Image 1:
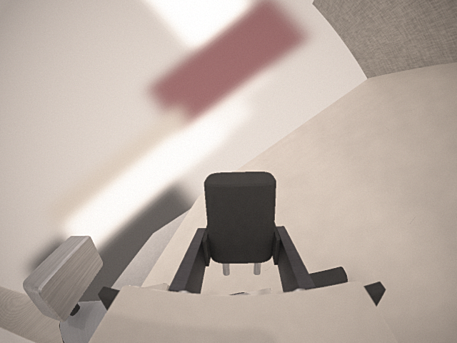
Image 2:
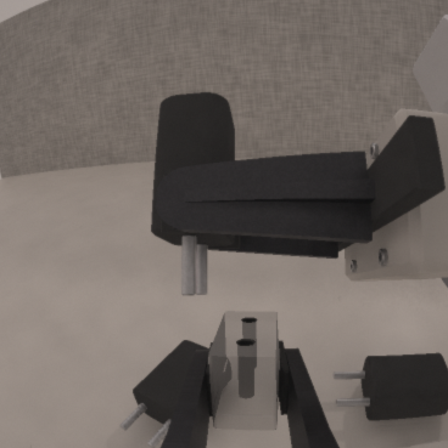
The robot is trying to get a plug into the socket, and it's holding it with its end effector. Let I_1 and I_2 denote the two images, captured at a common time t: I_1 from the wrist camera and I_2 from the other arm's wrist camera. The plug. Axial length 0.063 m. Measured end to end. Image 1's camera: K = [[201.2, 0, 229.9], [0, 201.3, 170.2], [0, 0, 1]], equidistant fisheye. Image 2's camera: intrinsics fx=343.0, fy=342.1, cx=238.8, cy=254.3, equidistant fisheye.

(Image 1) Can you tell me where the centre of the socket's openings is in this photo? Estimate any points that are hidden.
[240, 304]
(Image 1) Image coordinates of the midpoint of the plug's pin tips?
[241, 273]
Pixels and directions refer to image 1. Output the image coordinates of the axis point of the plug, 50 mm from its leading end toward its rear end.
[240, 201]
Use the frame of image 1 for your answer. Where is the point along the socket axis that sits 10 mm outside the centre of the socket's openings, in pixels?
[235, 295]
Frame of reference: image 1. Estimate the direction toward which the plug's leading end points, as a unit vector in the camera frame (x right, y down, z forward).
[0.04, 0.97, 0.24]
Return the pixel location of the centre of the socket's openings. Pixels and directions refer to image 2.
[247, 330]
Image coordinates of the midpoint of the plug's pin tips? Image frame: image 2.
[195, 295]
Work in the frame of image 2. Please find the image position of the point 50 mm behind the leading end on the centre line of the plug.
[198, 149]
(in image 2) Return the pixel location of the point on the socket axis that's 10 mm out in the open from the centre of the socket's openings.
[247, 300]
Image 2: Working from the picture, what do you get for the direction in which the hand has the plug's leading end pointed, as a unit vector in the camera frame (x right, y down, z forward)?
[0.00, 0.99, -0.10]
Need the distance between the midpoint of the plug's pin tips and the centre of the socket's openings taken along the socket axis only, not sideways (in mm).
10.4 mm
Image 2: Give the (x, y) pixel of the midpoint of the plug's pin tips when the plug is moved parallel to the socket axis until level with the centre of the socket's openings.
[197, 325]
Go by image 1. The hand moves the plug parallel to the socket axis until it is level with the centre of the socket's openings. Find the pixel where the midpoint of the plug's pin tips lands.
[245, 284]
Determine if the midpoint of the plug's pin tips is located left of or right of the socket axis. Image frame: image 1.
right
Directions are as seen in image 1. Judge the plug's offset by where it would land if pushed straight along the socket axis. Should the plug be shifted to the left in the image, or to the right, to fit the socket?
It should be shifted to the left.
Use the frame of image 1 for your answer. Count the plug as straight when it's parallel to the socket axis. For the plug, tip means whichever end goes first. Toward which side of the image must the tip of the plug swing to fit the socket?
Right
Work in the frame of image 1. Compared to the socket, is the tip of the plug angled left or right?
Left.
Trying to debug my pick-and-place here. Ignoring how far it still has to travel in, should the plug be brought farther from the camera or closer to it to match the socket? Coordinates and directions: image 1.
Closer
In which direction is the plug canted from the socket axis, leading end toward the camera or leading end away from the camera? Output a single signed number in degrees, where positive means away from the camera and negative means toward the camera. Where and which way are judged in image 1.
4.3
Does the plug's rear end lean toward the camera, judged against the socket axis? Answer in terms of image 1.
yes
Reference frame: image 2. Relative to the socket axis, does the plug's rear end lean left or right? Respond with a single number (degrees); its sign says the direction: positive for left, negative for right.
-2.1
